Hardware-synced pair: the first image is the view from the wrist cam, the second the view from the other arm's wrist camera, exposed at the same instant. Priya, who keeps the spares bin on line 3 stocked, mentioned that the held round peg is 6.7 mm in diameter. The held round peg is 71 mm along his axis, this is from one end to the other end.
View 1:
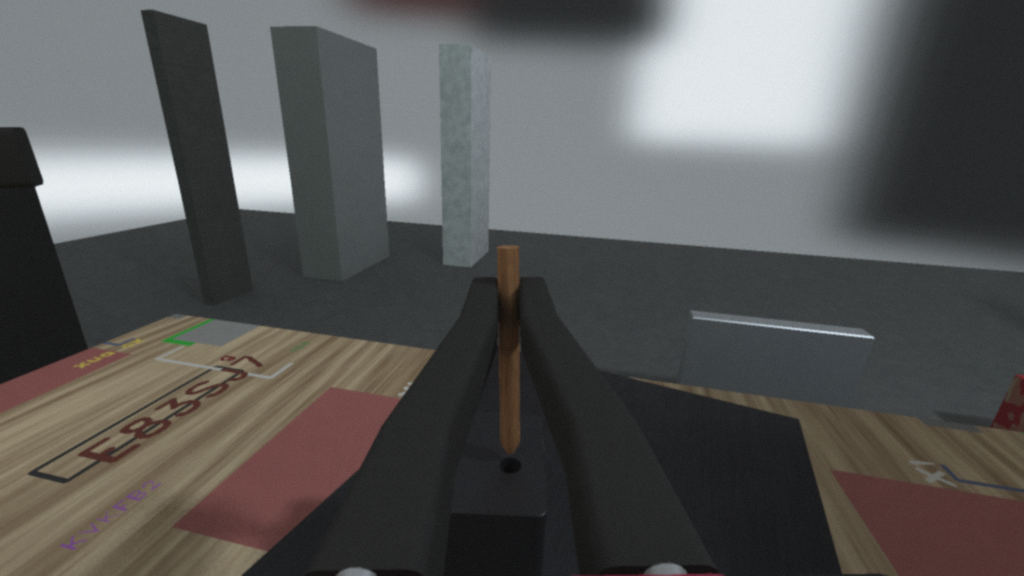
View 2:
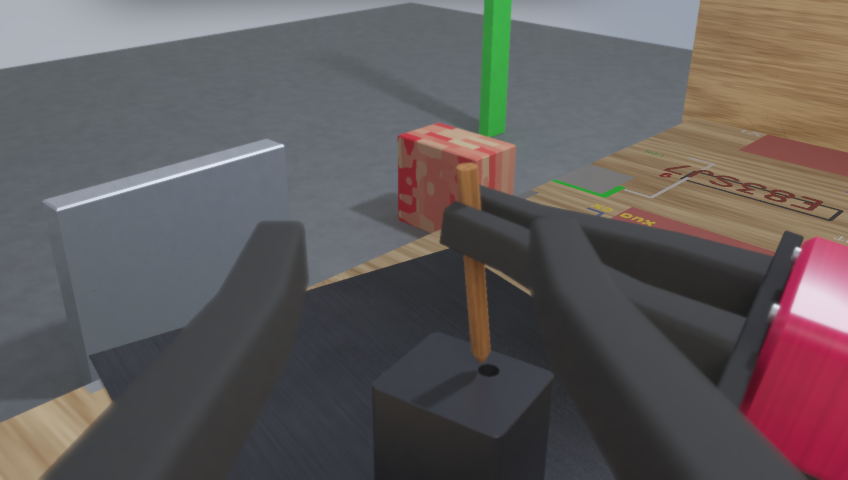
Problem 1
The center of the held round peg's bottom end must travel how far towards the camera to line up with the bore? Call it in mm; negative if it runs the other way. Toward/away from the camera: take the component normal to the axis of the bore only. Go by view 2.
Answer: 1.1
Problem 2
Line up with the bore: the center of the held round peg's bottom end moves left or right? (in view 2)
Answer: right
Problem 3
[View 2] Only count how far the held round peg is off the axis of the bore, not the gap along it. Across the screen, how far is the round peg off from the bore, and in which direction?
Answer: 2.6 mm to the left
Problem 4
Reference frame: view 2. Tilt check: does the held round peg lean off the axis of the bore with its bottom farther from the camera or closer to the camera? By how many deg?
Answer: 0°
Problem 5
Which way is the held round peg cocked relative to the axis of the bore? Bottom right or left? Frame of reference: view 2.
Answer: right
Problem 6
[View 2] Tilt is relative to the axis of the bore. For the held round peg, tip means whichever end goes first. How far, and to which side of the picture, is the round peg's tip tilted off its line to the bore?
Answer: 6° to the right
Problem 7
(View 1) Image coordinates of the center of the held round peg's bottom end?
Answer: [510, 452]
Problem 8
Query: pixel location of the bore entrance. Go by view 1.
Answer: [510, 465]
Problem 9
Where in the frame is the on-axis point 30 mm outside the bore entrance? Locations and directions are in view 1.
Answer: [513, 389]
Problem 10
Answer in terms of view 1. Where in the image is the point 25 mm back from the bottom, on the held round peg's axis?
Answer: [509, 385]
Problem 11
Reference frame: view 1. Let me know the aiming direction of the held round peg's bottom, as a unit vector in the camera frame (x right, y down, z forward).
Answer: [0.01, 0.97, 0.25]
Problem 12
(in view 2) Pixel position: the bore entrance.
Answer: [488, 370]
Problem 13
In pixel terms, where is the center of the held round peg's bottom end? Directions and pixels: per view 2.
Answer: [481, 360]
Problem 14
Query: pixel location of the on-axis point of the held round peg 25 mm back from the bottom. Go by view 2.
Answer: [476, 297]
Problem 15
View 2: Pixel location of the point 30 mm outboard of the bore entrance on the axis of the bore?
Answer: [492, 294]
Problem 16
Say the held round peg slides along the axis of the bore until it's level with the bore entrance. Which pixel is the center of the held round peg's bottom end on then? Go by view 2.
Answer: [481, 368]
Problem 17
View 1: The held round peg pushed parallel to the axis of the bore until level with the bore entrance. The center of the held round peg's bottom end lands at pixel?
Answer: [509, 459]
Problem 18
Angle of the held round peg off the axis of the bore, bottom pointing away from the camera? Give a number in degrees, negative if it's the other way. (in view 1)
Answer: -5
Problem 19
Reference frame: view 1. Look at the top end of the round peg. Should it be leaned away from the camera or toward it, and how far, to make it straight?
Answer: Toward the camera, 5 degrees
